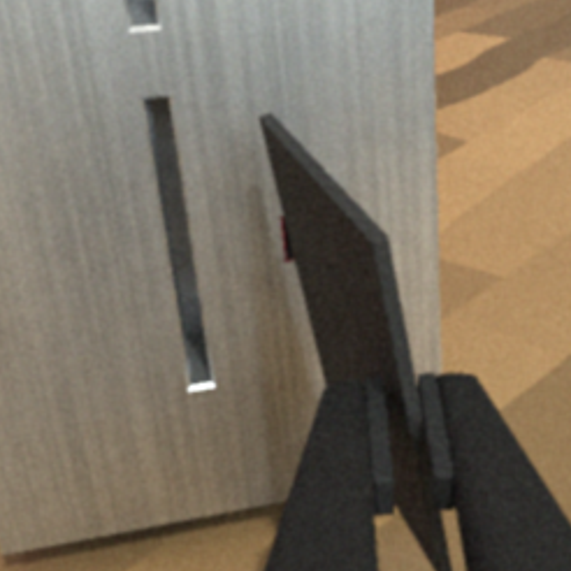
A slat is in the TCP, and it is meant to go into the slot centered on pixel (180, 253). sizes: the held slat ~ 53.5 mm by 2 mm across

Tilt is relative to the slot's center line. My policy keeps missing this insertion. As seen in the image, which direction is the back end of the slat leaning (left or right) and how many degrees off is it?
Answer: Right, 9 degrees

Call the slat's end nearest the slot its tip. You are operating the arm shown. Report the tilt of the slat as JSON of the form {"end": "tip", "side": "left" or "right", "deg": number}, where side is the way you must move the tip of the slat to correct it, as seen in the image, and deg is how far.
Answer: {"end": "tip", "side": "right", "deg": 9}

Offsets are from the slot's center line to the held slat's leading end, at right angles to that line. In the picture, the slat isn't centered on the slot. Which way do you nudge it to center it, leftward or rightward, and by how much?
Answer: Leftward, 19.4 mm

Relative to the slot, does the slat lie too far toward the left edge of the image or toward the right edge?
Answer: It lies too far toward the right edge.

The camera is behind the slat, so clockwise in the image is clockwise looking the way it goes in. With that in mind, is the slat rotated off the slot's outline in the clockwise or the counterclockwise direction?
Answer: It's rotated off in the counterclockwise direction.

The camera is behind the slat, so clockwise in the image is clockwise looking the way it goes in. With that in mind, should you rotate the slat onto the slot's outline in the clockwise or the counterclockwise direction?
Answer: Rotate it in the clockwise direction.

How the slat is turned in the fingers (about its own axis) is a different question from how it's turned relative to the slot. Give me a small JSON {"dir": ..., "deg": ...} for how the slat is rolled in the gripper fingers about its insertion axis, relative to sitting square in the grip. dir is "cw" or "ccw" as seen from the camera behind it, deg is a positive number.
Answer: {"dir": "ccw", "deg": 8}

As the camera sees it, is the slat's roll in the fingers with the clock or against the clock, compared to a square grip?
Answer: against the clock
